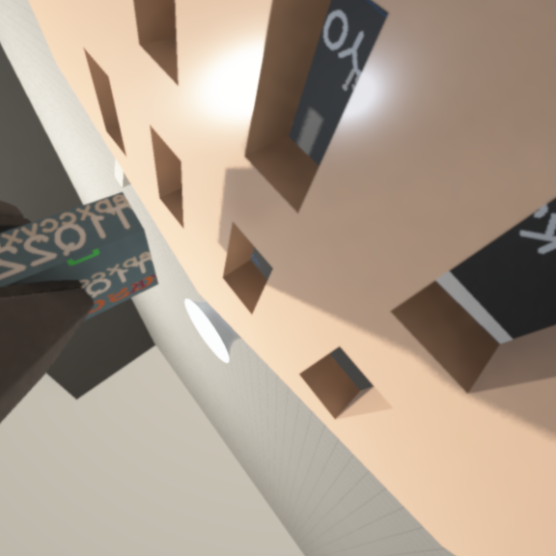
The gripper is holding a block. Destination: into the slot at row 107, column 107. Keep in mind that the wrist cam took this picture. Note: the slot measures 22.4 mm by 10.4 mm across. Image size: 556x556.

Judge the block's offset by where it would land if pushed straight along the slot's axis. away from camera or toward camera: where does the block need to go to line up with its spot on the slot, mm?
away from camera, 23.7 mm
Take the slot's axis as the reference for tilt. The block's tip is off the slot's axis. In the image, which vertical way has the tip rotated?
Down
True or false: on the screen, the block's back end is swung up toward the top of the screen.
True
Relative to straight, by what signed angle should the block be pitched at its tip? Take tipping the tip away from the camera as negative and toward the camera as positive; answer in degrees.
-5°
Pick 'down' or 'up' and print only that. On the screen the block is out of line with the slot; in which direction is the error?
down
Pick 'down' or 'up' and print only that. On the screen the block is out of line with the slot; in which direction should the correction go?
up
